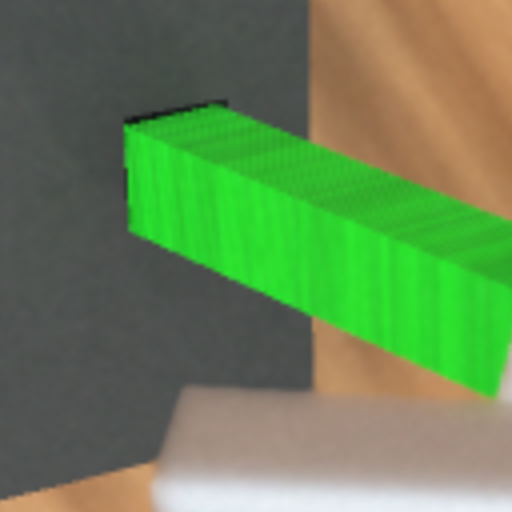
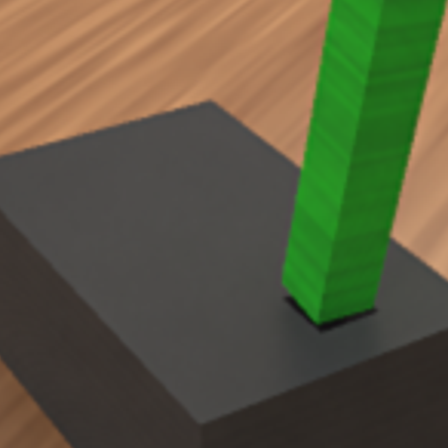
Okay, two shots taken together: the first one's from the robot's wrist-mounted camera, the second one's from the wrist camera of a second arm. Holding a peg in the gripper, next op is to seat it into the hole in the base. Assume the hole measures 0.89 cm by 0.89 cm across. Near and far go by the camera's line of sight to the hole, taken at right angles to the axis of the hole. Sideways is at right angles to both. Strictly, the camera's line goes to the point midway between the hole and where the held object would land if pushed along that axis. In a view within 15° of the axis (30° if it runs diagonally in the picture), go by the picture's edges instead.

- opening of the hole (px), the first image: (177,161)
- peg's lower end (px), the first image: (173,167)
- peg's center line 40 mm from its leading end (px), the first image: (497,306)
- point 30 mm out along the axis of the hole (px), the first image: (361,300)
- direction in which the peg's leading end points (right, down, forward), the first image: [-0.63, -0.26, 0.73]
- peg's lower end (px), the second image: (327,294)
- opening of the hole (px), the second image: (330,305)
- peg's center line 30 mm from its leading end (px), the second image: (371,81)
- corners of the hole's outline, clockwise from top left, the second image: (282,298), (339,278), (379,311), (321,333)
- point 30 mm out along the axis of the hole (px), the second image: (339,80)
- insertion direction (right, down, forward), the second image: [-0.03, 0.75, 0.66]
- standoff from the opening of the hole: 1 mm
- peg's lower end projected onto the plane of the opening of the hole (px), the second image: (327,301)
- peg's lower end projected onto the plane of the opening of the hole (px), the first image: (167,163)
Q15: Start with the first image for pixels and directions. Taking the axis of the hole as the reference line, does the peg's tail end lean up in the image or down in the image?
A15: up
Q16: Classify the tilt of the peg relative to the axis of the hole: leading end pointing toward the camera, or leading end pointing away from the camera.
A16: toward
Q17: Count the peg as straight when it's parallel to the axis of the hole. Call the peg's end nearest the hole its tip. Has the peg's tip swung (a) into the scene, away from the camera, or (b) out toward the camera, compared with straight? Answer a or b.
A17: b
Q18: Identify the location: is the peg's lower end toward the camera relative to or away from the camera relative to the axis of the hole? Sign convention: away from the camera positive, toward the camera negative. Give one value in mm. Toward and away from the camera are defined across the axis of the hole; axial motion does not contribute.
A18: -1
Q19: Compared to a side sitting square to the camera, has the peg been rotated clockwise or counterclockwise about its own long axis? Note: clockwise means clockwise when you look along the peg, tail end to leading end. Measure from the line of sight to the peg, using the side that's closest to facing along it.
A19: counterclockwise
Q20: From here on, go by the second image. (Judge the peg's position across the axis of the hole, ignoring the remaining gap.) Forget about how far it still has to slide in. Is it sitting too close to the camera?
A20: No
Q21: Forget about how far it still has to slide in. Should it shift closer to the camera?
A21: Yes
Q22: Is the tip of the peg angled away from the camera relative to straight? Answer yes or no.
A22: yes
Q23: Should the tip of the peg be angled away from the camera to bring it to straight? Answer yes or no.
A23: no
